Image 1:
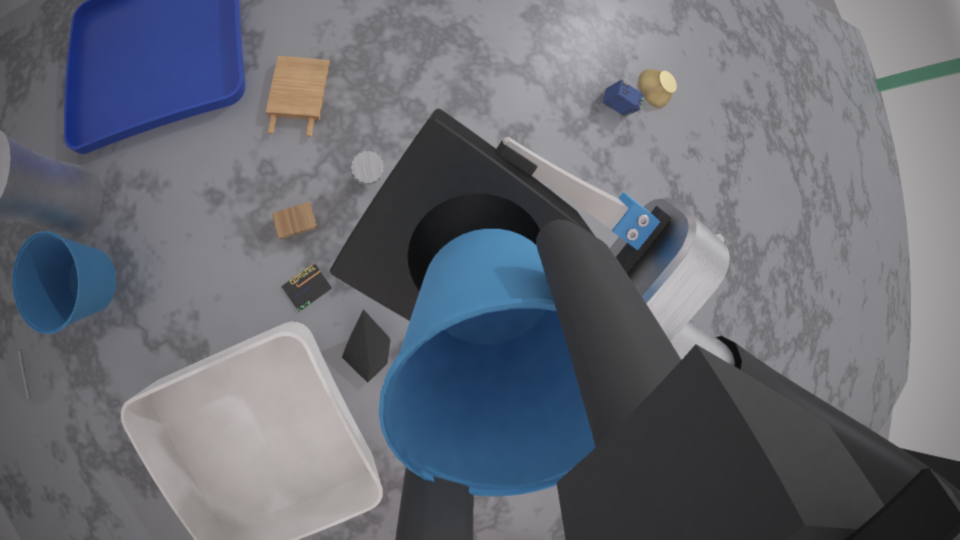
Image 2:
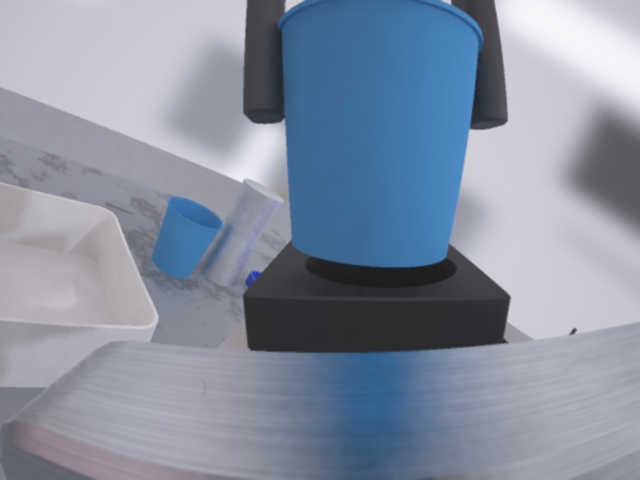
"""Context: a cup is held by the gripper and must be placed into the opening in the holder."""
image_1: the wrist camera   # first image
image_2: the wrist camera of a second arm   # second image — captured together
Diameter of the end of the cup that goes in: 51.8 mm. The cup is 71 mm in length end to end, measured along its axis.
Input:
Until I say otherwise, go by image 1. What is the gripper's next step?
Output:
Tilt the cup's tail end 2° left and 3° to the far side, pivoting on its leading end. Shift the cup 0.0035 m left and 0.0097 m to the near side. Then slide it straight in.
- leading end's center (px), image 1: (489, 291)
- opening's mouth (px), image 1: (477, 260)
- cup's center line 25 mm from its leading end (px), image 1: (495, 324)
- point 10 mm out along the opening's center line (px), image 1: (478, 272)
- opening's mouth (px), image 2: (380, 262)
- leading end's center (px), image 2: (369, 245)
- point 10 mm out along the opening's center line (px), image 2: (381, 235)
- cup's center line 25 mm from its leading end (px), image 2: (374, 170)
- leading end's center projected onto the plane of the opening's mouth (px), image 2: (368, 269)
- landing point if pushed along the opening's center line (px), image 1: (488, 280)
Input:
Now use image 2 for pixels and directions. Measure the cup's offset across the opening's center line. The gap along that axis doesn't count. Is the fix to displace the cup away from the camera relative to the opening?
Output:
Yes
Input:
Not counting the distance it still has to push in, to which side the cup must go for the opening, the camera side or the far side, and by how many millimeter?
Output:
To the far side, 9.5 mm.
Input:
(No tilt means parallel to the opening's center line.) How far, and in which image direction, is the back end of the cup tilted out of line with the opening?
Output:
3° to the right
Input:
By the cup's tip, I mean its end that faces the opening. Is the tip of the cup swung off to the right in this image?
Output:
No.
